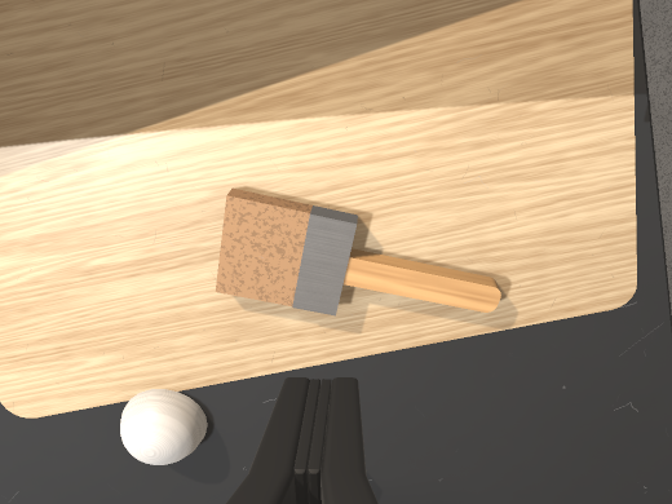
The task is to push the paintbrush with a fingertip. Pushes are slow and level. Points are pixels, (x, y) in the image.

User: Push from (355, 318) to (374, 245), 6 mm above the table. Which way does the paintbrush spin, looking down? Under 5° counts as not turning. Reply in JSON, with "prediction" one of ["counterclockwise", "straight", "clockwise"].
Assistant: {"prediction": "counterclockwise"}

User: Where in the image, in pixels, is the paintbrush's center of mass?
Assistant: (332, 263)
